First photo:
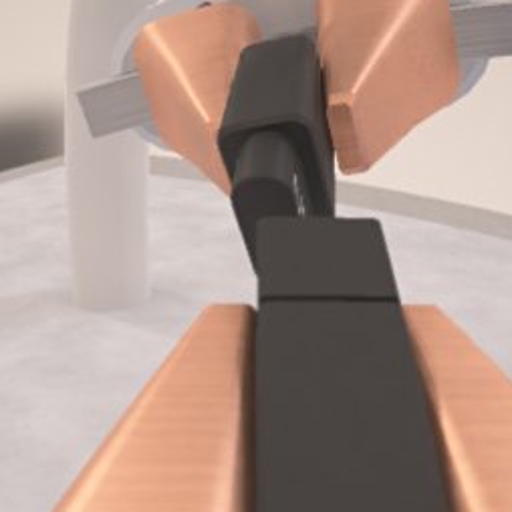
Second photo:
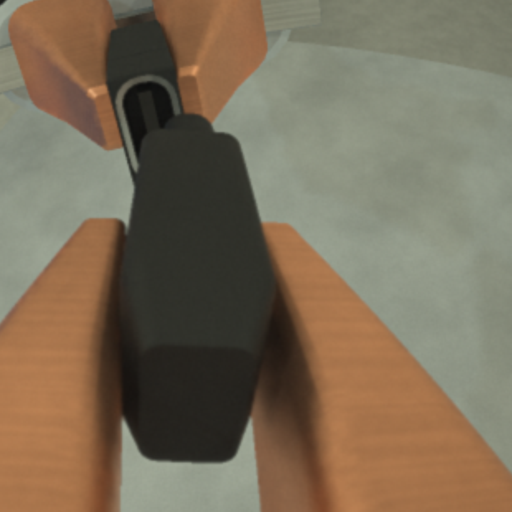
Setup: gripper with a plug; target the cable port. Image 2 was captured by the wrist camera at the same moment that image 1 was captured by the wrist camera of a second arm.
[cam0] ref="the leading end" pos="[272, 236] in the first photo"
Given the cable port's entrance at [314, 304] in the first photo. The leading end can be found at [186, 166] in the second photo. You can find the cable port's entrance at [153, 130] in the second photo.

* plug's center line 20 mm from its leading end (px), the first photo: [282, 148]
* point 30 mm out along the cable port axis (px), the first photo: [300, 161]
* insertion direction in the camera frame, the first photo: [0.00, 0.75, -0.66]
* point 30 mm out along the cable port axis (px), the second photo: [167, 229]
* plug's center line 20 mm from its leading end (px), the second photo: [189, 239]
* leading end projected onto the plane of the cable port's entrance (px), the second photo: [178, 130]
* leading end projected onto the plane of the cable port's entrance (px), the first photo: [274, 312]

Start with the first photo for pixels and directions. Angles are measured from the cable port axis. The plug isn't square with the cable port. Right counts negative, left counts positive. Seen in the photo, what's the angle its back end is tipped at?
-5°

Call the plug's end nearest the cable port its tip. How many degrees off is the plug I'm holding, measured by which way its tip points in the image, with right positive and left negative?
-5°

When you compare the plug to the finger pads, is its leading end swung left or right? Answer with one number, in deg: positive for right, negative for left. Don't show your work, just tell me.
-3

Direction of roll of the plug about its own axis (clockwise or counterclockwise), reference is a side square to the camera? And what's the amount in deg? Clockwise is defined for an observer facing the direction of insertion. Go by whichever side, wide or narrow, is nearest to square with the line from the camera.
19° clockwise

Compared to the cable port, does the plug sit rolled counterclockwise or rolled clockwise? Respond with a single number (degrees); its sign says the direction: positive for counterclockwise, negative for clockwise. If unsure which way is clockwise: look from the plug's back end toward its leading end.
-14

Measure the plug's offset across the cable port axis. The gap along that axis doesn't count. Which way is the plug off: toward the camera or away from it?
Away from the camera, 0.7 mm.

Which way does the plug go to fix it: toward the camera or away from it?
Toward the camera, 0.7 mm.

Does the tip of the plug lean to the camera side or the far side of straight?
It leans to the far side, by 3°.
